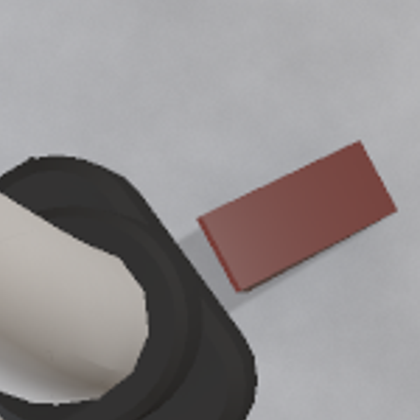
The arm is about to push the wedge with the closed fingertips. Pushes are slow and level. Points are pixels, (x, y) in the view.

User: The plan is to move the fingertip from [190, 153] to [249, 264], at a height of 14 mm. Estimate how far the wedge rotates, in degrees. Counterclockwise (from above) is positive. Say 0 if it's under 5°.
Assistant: 47
